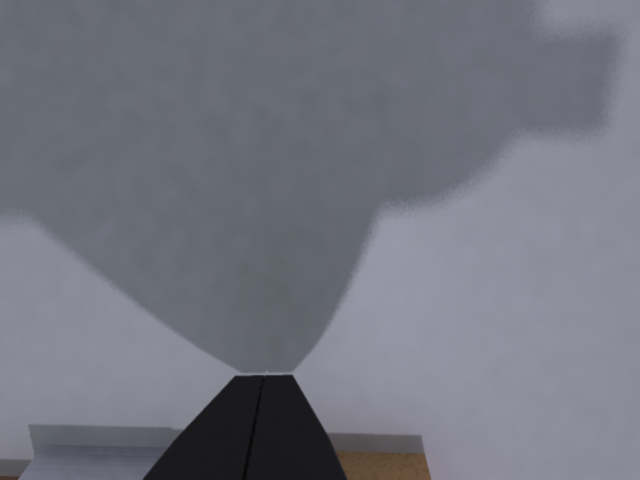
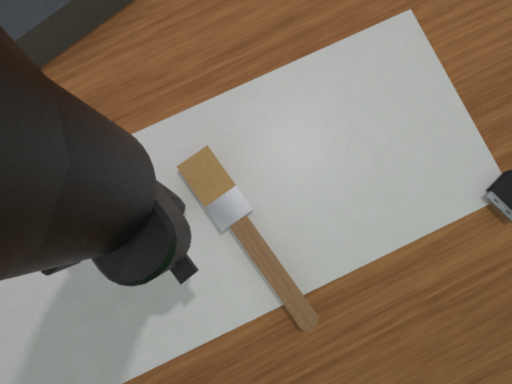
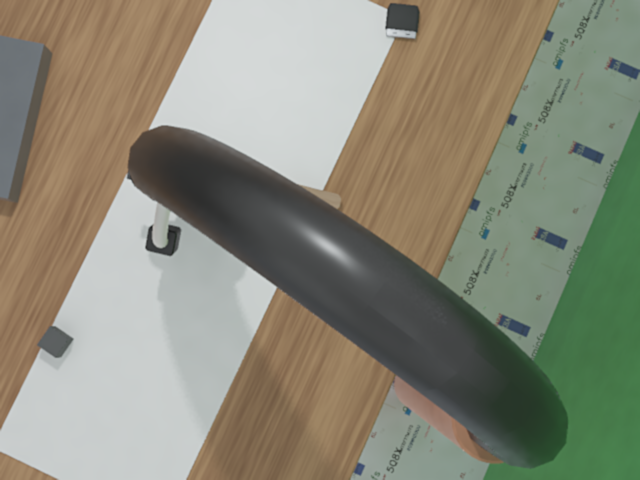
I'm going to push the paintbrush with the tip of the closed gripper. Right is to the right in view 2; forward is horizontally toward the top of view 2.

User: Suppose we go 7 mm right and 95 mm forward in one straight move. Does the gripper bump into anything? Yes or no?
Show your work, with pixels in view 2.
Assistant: Path of the gripper's tip: (178, 204) to (188, 101)
Height above the table: 8 mm to 8 mm
After 21 mm, a finger hits the paintbrush at (187, 181).
Answer: Yes
